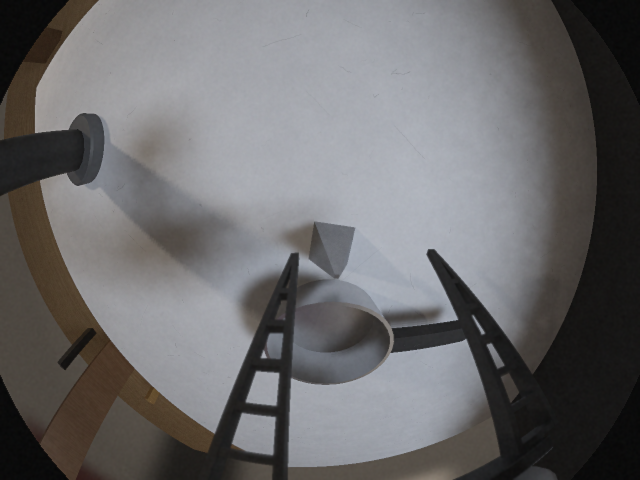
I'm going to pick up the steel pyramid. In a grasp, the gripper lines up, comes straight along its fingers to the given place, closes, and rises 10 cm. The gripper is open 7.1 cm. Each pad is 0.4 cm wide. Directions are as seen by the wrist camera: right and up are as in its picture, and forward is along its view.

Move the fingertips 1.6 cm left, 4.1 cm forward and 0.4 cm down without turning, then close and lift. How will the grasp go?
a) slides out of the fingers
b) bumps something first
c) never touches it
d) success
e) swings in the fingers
d

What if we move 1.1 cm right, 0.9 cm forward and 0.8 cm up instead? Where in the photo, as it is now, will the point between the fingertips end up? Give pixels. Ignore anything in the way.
(381, 239)

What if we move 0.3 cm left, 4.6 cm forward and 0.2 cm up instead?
(349, 247)
